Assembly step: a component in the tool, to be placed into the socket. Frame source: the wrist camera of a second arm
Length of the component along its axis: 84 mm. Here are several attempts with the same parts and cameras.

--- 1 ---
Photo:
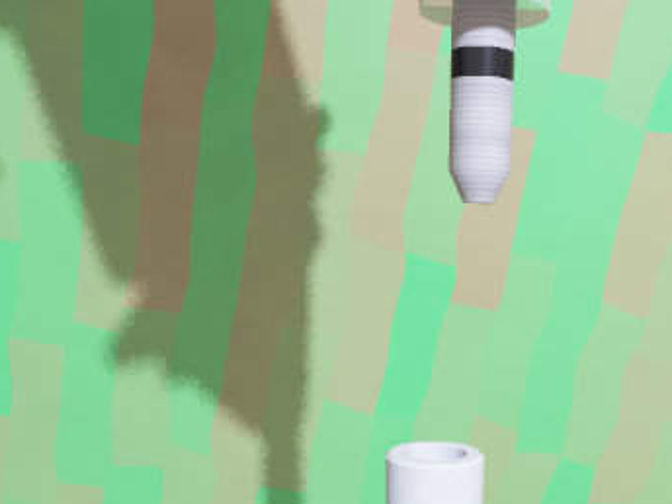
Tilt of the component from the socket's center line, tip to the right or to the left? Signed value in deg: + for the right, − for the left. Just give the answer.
0.0
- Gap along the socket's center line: 24 mm

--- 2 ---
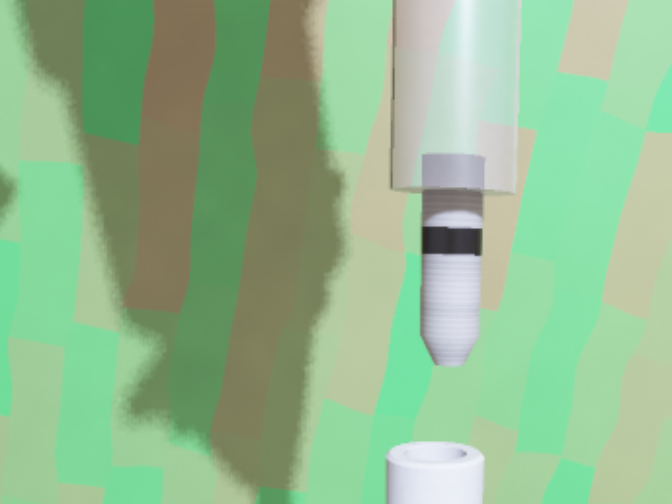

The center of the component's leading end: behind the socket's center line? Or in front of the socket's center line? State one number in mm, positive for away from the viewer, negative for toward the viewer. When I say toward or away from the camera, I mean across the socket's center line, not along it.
-1

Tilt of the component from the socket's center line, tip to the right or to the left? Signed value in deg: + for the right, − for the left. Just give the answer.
0.0
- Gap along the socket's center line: 9 mm

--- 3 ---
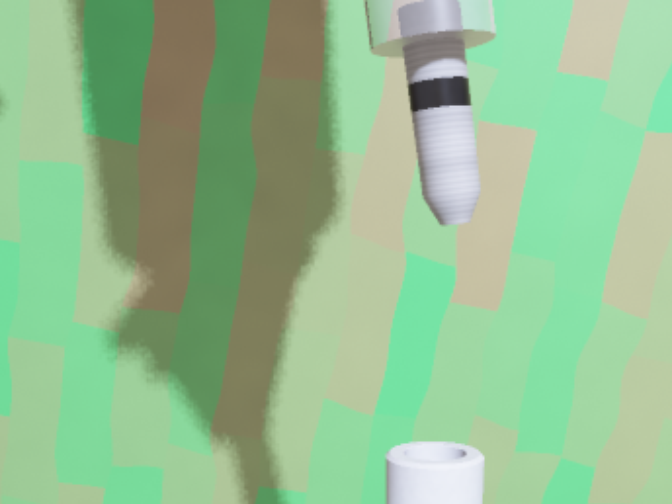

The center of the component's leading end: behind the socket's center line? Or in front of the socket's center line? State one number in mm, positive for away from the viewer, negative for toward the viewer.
3

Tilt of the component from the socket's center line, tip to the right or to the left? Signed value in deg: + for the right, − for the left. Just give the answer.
8.9
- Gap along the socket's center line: 22 mm

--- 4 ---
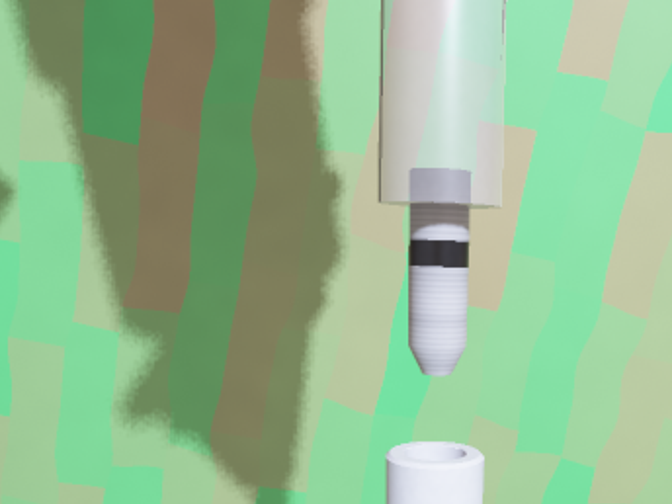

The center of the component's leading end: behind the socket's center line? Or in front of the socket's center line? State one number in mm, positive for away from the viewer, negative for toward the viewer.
0

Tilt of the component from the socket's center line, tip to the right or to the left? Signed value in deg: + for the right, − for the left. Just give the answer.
0.0
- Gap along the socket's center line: 8 mm

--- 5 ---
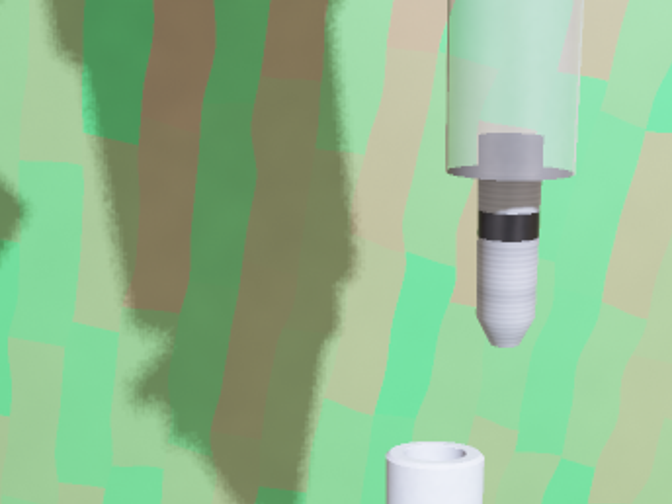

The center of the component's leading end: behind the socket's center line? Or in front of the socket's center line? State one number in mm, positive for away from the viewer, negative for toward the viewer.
0

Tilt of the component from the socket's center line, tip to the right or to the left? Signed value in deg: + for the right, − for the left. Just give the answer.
1.1
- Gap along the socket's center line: 11 mm

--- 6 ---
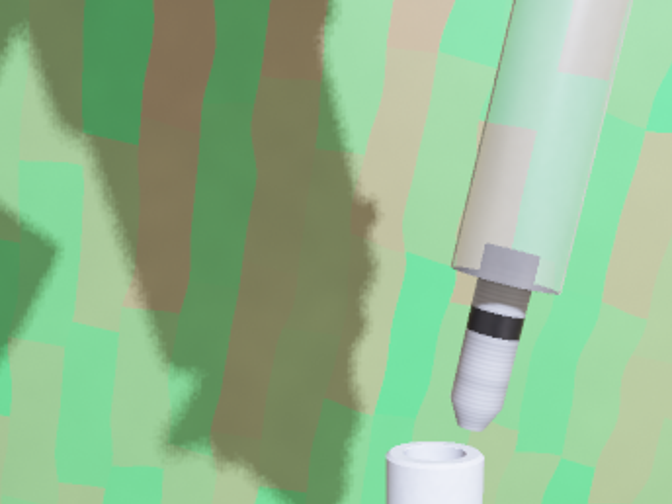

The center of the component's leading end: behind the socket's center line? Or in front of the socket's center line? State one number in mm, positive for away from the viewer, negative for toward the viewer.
5

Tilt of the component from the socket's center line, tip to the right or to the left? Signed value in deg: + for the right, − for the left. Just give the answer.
-11.3
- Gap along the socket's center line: 2 mm
